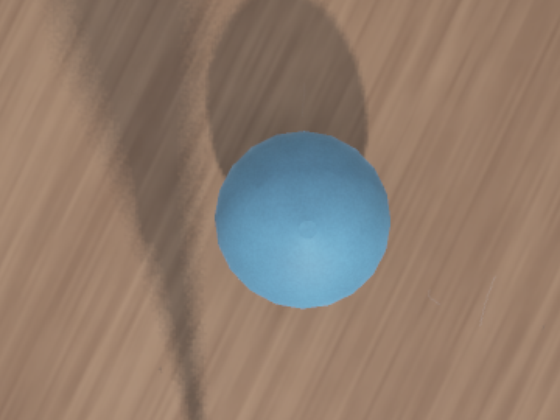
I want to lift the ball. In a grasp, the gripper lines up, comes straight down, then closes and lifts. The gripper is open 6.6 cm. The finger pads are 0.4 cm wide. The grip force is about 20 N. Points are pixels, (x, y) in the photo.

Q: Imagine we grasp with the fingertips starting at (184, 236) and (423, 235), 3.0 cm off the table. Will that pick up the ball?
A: Yes.
